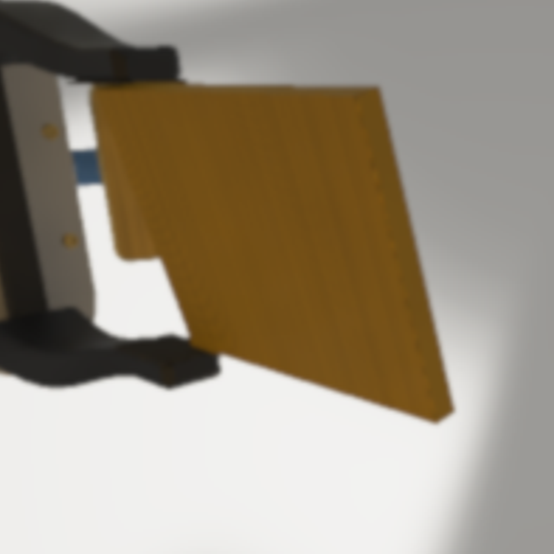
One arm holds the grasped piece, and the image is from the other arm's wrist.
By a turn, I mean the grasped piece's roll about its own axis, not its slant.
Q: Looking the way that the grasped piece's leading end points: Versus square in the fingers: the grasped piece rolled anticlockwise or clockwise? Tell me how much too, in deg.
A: 12.9 deg clockwise
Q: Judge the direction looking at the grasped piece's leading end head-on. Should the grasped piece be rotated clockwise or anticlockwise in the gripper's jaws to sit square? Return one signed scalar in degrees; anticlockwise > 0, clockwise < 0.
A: -12.9
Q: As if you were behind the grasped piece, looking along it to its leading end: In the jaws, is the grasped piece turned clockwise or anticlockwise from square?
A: Clockwise
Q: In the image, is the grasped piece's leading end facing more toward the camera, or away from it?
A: Toward
